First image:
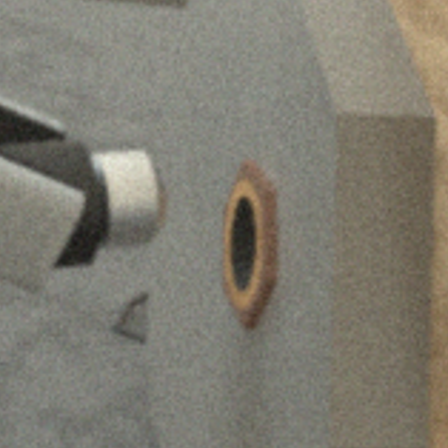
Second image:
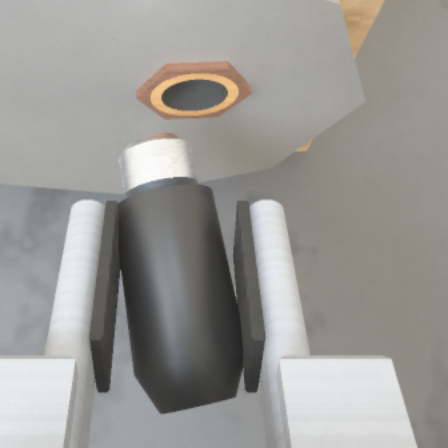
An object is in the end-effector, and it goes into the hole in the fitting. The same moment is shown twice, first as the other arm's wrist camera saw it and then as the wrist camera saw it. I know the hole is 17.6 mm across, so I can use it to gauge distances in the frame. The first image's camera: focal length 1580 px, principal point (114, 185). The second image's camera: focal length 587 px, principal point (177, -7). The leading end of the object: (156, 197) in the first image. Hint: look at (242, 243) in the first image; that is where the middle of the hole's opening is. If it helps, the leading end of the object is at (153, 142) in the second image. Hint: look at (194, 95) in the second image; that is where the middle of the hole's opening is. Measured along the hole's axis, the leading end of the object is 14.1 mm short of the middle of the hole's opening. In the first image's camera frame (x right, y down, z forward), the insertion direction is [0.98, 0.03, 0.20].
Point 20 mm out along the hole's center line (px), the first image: (133, 241)
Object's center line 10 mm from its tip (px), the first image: (103, 201)
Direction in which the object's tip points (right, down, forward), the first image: [0.95, -0.07, 0.29]
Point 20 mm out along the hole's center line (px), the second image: (201, 170)
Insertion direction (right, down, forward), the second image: [-0.07, -0.79, 0.61]
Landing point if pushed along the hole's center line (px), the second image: (151, 90)
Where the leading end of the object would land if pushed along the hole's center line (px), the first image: (230, 199)
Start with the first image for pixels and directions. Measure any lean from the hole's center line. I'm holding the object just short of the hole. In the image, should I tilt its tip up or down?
Down
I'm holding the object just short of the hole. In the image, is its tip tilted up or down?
Up
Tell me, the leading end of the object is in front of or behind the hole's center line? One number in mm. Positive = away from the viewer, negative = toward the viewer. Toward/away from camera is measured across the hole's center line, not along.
9.0
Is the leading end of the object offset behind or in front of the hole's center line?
Behind
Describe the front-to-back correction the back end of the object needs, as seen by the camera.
Leaning away from the camera
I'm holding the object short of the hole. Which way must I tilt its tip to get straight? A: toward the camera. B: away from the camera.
A
